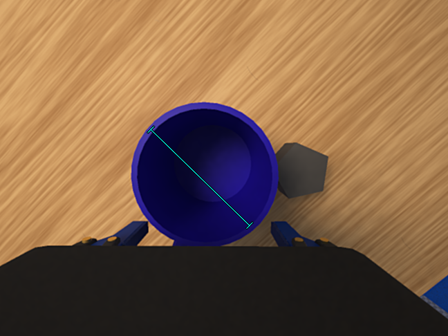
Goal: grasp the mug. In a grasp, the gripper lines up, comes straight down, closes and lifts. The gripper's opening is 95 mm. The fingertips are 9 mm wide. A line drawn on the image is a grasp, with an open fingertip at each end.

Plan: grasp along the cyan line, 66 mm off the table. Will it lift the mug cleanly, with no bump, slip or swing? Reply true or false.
true
